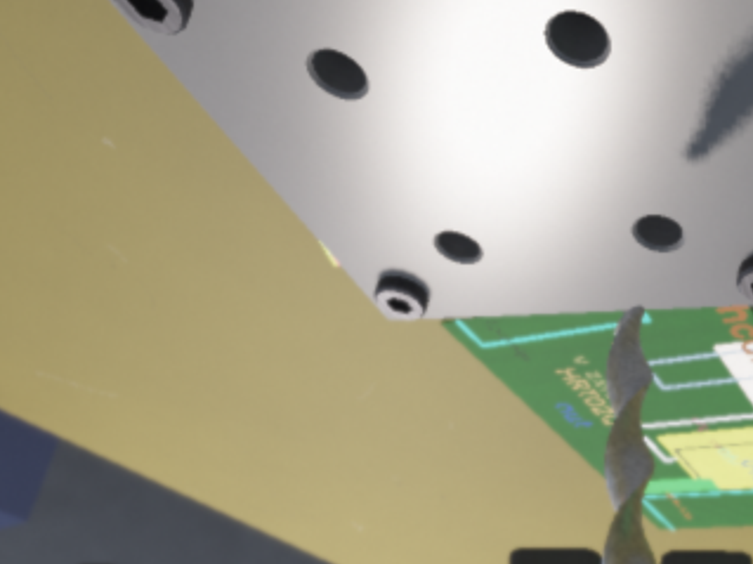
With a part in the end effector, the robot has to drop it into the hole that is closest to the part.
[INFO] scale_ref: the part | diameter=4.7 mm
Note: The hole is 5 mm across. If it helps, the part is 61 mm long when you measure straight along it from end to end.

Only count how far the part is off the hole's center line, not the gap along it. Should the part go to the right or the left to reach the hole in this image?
The right

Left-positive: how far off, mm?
1.1 mm

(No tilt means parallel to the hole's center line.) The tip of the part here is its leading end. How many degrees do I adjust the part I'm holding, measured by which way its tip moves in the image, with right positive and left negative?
8°

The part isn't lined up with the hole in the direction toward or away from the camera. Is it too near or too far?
Too near

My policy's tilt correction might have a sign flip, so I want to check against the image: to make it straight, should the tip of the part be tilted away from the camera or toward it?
The tip should be tilted toward the camera.

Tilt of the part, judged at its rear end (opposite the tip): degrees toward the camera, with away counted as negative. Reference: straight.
19°
